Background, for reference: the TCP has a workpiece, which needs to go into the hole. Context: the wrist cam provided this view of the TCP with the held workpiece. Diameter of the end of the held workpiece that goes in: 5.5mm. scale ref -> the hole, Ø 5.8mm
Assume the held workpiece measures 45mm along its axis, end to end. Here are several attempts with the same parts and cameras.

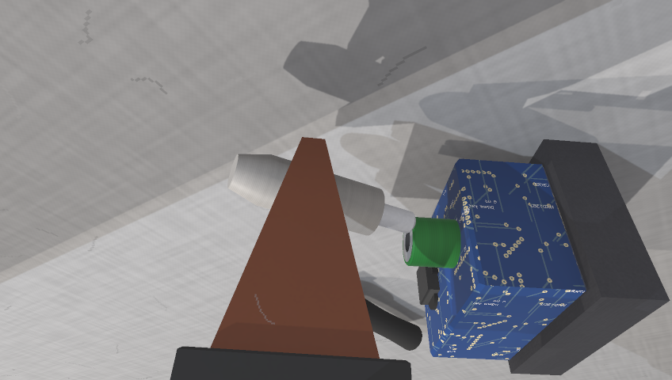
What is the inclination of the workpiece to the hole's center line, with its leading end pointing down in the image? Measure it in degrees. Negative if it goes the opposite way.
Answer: 11
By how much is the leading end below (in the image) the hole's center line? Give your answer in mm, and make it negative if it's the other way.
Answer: -4.5
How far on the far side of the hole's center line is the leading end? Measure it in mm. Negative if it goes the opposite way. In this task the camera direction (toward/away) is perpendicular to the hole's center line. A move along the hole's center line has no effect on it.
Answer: -7.0
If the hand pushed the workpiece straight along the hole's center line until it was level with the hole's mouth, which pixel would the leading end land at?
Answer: (414, 223)
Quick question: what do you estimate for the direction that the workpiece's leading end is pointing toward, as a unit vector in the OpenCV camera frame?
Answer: [0.90, 0.27, 0.33]
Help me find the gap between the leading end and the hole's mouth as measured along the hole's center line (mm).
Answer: 0.8

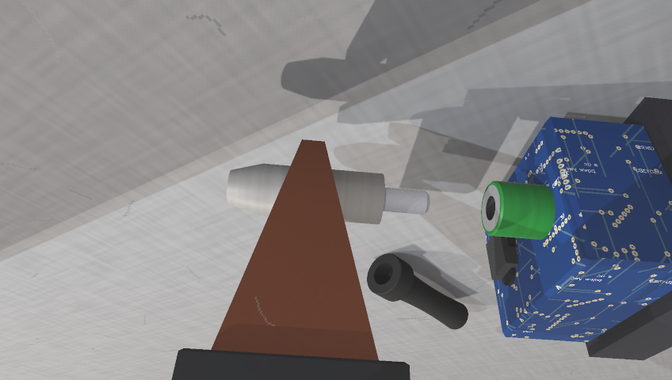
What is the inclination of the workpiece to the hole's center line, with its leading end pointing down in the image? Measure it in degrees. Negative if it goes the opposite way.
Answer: 0
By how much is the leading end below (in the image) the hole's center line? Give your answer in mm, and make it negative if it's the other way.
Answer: 0.0
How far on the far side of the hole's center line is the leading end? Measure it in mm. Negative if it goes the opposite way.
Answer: 0.0
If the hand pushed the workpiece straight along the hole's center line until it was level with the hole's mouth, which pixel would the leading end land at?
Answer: (490, 208)
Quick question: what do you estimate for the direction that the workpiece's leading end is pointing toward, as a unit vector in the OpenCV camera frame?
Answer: [1.00, 0.08, 0.06]
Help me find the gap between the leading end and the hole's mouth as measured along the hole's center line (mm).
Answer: 14.8

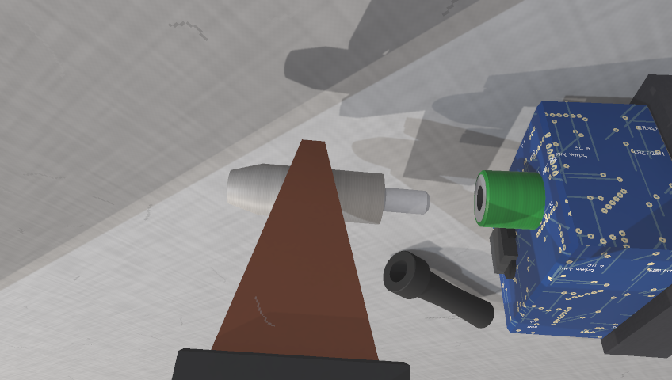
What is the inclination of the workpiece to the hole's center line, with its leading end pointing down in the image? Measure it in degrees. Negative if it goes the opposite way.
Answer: 2
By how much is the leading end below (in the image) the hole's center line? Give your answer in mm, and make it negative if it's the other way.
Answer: 1.6
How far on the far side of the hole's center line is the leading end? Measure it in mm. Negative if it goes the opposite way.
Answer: 1.9
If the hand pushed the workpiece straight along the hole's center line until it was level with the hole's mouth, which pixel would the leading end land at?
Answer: (477, 205)
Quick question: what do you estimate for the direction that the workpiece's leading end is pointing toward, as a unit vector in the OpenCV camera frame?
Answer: [1.00, 0.08, 0.06]
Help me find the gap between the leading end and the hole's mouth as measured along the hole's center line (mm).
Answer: 11.3

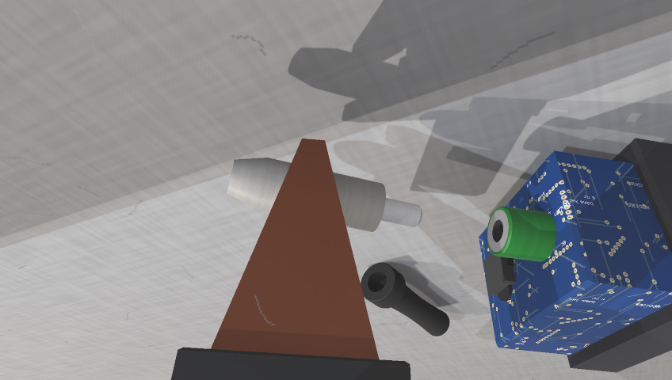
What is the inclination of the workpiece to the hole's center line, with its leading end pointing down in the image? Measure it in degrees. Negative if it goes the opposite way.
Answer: 4
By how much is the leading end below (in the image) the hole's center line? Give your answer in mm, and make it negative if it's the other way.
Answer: -0.9
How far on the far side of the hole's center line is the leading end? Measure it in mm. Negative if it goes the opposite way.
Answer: -3.7
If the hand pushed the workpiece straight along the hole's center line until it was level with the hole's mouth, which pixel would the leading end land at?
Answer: (505, 228)
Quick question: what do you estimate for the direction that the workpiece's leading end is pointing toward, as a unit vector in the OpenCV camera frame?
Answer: [0.95, 0.21, 0.23]
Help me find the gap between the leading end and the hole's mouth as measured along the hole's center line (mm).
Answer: 22.2

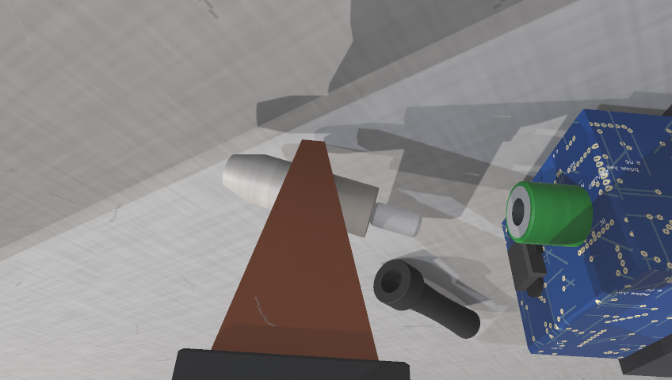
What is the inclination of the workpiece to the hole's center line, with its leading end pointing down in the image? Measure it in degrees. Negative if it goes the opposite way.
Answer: 12
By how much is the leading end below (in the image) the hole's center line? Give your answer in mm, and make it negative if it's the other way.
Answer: 4.7
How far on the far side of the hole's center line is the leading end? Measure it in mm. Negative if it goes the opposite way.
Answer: 8.3
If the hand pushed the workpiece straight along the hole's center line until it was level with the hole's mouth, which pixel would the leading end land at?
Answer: (500, 232)
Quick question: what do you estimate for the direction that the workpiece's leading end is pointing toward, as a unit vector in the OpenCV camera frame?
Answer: [0.95, 0.28, -0.11]
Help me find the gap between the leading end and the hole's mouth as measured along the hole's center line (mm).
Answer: 18.3

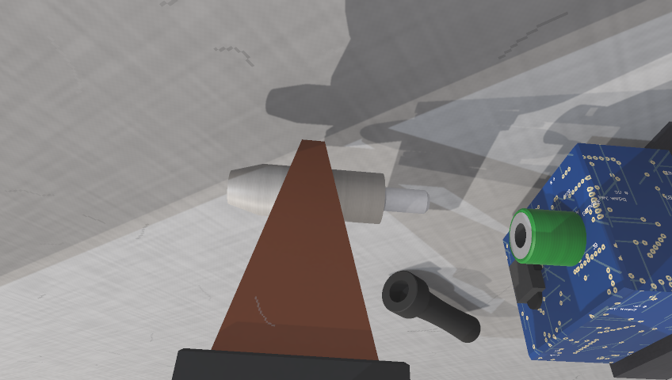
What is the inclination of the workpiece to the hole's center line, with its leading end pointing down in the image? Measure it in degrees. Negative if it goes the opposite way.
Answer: 1
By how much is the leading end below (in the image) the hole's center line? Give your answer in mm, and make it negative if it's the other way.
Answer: -6.3
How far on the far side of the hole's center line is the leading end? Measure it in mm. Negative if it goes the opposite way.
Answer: 1.1
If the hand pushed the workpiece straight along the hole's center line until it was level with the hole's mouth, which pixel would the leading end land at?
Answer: (519, 208)
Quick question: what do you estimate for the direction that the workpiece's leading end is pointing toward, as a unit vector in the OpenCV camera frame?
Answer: [0.99, 0.08, 0.07]
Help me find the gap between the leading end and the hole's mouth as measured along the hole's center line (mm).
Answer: 22.0

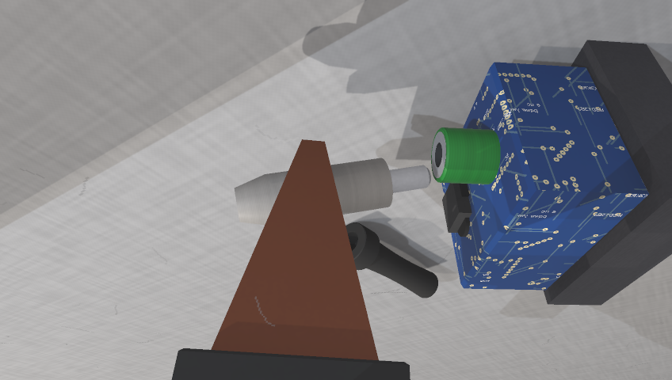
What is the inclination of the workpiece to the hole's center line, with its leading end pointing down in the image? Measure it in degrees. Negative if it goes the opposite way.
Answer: -10
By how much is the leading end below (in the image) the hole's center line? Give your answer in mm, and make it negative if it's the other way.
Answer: 5.0
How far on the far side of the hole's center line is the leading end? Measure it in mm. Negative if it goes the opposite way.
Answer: 3.5
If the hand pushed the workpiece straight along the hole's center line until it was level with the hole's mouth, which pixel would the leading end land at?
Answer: (433, 176)
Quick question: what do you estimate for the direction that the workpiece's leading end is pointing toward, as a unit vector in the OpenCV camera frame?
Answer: [0.97, -0.15, 0.20]
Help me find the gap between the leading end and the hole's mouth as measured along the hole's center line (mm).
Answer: 1.3

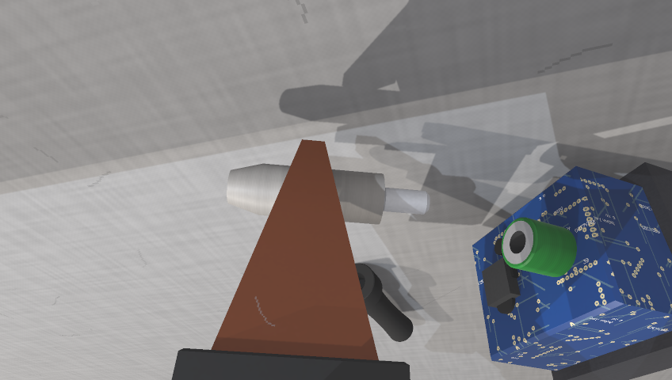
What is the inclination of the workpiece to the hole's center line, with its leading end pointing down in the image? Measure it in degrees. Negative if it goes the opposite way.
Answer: -9
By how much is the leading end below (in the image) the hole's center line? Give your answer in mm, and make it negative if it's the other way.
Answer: -3.8
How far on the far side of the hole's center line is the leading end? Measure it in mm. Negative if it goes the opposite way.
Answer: 0.5
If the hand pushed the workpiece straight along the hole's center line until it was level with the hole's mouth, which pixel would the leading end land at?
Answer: (520, 226)
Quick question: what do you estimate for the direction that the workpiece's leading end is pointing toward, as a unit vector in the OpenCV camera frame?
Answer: [1.00, 0.08, 0.06]
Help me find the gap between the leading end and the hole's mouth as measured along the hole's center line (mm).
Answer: 26.1
